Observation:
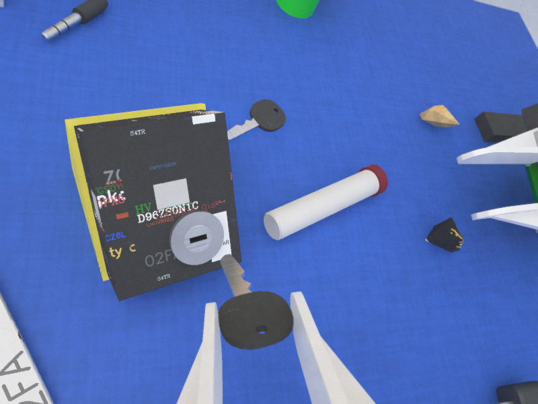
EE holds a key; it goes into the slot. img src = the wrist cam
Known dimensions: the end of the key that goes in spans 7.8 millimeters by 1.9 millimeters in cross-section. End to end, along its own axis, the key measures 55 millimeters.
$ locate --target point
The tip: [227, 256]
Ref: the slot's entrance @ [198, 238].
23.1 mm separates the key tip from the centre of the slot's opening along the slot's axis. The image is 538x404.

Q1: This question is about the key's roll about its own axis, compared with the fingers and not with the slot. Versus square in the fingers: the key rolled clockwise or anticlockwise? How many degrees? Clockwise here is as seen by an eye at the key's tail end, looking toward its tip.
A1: Clockwise, 1°

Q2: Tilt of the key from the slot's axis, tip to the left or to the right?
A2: Right

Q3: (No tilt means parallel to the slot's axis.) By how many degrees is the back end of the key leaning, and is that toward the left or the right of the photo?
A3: 11°, toward the left.

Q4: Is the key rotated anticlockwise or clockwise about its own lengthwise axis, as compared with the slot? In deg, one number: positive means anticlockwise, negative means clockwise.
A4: 1

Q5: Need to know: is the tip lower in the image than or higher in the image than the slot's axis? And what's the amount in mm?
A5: Lower, 2 mm

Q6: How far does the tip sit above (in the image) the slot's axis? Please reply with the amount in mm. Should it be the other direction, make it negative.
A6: -2

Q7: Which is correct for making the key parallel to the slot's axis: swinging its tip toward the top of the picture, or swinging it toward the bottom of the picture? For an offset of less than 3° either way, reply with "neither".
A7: Down

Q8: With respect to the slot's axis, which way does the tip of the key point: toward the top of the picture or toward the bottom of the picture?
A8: Up

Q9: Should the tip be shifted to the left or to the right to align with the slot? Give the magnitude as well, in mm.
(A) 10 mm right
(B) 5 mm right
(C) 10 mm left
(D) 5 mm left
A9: D

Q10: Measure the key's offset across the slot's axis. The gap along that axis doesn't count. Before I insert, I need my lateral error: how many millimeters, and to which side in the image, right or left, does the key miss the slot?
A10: 5 mm, right
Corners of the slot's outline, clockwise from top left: [189, 238], [206, 233], [207, 238], [190, 243]
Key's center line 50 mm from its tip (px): [262, 333]
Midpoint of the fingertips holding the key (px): [255, 313]
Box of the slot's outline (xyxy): [189, 233, 207, 243]
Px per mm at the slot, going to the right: 2.0
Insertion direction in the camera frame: [-0.50, -0.23, 0.84]
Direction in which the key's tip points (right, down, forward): [-0.32, -0.39, 0.86]
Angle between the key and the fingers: 14°
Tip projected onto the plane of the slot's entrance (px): [207, 239]
